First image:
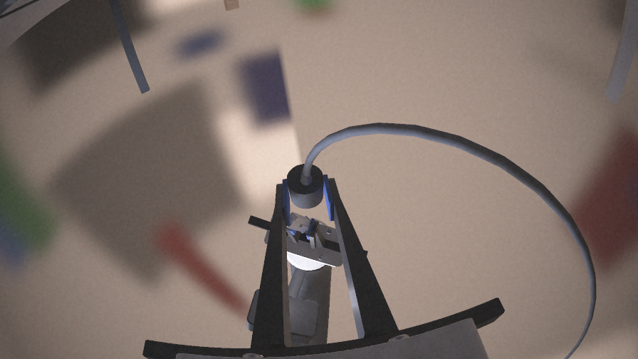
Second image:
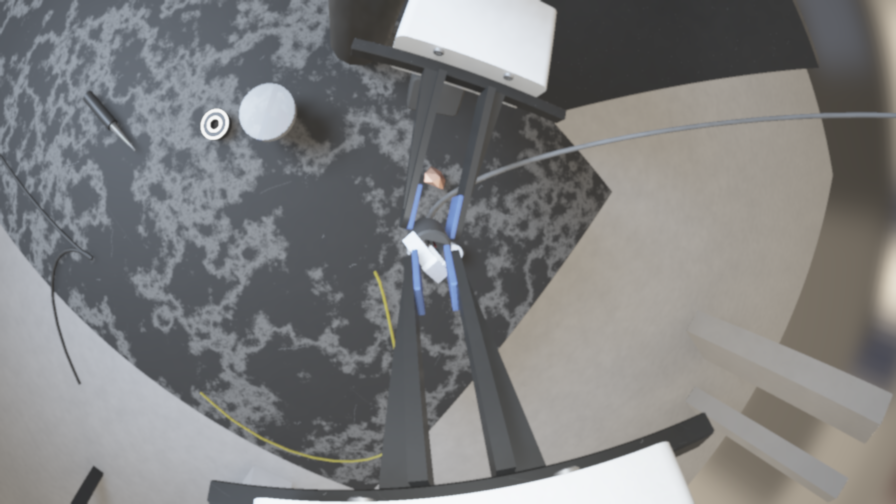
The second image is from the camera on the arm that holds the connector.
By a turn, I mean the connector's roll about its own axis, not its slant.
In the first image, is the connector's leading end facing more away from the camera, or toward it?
Toward
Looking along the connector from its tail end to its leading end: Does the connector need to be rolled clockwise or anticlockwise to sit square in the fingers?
Clockwise
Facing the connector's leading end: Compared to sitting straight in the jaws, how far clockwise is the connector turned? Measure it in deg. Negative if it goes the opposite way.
26
